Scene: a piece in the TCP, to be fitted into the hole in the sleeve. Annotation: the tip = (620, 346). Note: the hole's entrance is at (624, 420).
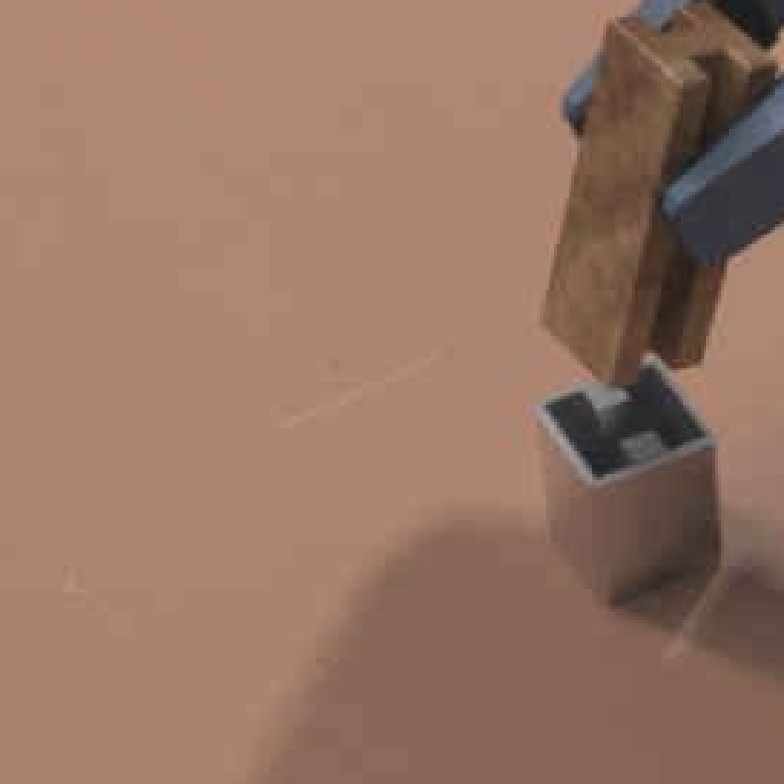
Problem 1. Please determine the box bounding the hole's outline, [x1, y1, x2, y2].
[548, 365, 701, 476]

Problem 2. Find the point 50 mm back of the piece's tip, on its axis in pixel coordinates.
(688, 64)

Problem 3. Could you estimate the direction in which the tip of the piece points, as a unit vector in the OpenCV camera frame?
[-0.23, 0.75, 0.63]

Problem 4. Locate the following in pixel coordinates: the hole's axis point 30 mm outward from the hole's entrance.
(611, 271)

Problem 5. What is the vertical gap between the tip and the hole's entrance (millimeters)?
14.7 mm

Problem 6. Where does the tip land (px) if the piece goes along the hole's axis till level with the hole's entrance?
(626, 418)

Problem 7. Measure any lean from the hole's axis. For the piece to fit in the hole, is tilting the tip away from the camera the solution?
Yes

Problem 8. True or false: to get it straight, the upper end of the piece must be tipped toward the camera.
True

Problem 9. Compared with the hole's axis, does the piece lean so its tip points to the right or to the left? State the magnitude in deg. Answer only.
Left, 15.1°

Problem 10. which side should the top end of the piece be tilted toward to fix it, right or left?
left

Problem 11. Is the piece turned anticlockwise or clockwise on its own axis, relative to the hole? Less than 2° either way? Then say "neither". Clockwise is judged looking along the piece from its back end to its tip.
Anticlockwise

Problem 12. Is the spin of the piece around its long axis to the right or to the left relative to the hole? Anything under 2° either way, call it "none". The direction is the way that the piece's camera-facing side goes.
Right

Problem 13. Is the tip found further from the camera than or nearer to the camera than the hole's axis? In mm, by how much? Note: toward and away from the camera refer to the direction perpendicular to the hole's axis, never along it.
Further, 0.5 mm

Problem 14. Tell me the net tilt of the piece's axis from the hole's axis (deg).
16.0°
